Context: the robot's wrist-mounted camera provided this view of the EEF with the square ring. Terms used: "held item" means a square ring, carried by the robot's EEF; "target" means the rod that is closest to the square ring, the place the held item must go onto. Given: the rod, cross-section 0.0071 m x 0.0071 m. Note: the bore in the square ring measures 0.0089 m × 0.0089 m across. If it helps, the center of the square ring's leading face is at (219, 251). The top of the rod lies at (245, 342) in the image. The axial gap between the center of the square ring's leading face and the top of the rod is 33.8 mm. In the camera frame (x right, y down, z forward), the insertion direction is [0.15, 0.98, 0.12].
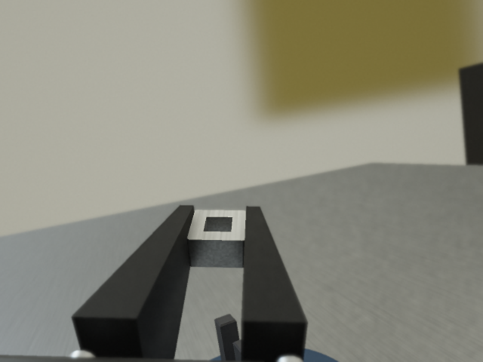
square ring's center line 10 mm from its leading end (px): (218, 226)
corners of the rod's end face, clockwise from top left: (234, 341), (249, 335), (256, 343), (241, 349)
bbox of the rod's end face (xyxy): [234, 335, 256, 349]
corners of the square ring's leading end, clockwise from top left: (196, 235), (245, 236), (244, 268), (188, 267)
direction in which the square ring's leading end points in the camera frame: [0.00, 0.90, 0.44]
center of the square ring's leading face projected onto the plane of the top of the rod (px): (234, 342)
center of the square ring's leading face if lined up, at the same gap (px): (230, 250)
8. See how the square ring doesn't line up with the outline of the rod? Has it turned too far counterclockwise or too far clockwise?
clockwise
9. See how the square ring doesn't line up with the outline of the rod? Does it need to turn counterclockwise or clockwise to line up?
counterclockwise
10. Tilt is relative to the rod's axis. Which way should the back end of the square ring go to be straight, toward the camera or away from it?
Away from the camera, by 20°.
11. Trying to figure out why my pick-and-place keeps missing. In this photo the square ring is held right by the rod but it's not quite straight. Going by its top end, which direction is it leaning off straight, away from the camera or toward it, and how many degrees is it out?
Toward the camera, 20°
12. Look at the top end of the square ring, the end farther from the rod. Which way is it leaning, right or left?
Right
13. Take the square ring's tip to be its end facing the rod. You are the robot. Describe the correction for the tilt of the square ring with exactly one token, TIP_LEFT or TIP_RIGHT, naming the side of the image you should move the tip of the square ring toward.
TIP_RIGHT
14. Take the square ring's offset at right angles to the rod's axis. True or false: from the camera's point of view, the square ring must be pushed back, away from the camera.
False
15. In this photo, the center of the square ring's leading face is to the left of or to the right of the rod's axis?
left
